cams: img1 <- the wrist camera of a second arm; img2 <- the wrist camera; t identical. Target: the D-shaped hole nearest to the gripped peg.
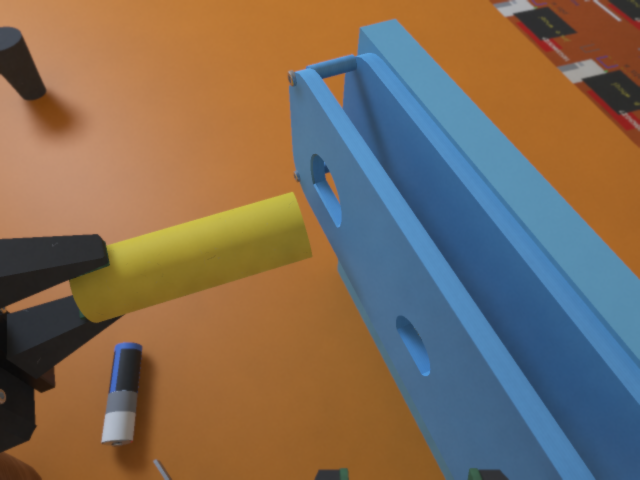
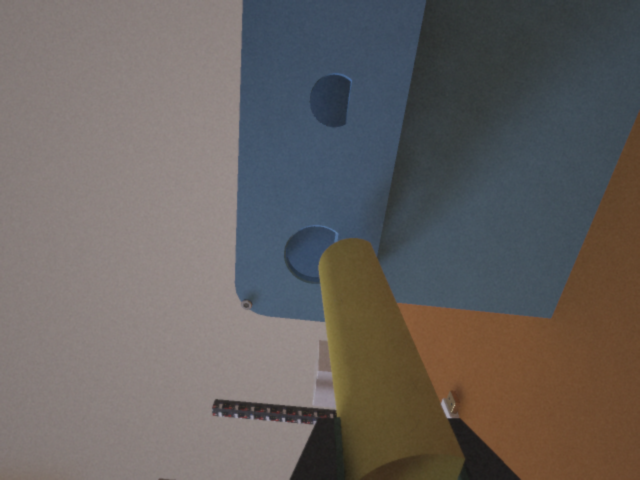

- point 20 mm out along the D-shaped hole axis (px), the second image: [315, 278]
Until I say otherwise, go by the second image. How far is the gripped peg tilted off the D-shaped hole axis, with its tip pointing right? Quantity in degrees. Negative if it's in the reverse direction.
-4
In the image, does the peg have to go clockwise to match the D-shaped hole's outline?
Yes.
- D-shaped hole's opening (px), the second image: [316, 255]
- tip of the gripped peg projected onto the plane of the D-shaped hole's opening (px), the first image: [325, 216]
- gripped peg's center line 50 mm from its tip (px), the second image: [380, 372]
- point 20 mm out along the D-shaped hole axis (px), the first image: [270, 209]
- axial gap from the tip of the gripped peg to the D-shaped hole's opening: 0.93 cm
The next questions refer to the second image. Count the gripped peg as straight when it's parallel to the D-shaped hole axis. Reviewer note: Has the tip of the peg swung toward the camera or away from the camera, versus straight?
The tip has swung 7° toward the camera.
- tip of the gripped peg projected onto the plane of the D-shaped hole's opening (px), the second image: [348, 256]
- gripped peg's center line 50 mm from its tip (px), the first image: [166, 265]
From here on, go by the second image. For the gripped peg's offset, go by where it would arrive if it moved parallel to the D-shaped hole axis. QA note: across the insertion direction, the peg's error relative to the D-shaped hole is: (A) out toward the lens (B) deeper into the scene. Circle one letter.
B
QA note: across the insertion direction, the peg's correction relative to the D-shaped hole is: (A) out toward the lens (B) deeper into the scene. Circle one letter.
A
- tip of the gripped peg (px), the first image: [302, 224]
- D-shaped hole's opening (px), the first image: [325, 191]
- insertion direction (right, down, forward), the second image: [0.00, -0.35, 0.94]
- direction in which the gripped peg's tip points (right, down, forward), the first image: [0.95, -0.29, 0.09]
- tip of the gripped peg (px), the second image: [350, 266]
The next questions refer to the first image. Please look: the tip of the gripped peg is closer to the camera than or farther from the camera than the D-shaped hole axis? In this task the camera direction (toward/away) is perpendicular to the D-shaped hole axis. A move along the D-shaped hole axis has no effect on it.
farther
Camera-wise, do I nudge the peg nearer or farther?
nearer
